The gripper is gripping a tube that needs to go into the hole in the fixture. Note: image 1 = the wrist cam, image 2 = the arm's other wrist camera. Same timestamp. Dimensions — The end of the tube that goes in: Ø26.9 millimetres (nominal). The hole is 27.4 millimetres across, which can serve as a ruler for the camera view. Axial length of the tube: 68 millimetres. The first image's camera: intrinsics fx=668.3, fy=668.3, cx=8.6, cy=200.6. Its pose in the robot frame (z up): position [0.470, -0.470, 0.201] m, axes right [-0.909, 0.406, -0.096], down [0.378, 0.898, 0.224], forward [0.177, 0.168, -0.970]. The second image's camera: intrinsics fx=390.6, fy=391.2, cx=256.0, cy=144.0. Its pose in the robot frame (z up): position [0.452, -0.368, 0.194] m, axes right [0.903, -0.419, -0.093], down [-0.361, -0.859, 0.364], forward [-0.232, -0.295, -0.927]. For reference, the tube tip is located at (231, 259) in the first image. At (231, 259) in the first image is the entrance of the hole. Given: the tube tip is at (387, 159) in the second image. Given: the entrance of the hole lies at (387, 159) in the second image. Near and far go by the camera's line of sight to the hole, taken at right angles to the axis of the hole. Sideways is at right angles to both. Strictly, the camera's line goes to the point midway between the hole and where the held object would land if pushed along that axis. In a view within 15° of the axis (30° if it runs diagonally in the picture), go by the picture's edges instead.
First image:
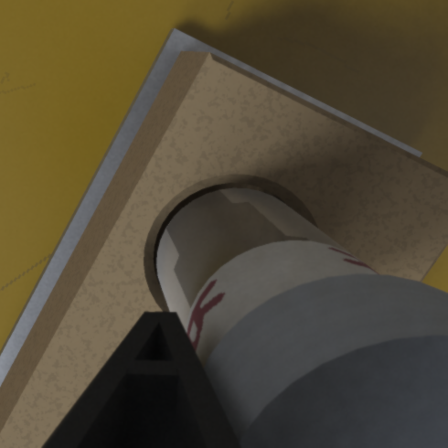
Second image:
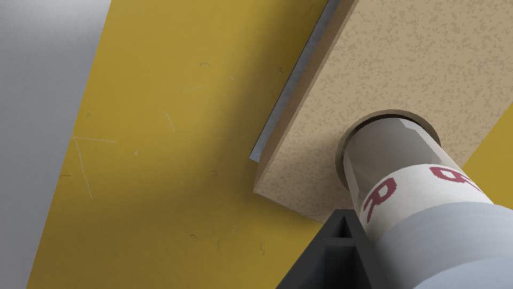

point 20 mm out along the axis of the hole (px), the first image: (261, 300)
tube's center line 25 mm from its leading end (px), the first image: (271, 313)
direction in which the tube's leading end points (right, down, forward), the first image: [0.10, -0.22, 0.97]
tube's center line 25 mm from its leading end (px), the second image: (410, 200)
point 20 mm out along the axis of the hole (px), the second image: (404, 190)
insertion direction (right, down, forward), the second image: [0.09, -0.36, 0.93]
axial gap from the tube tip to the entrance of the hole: 0.2 mm
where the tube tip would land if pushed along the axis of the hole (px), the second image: (387, 159)
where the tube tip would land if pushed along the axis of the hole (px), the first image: (231, 259)
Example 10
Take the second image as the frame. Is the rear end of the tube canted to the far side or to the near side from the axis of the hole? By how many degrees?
0 degrees
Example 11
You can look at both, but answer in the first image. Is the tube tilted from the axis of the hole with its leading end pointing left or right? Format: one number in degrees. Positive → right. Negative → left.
0
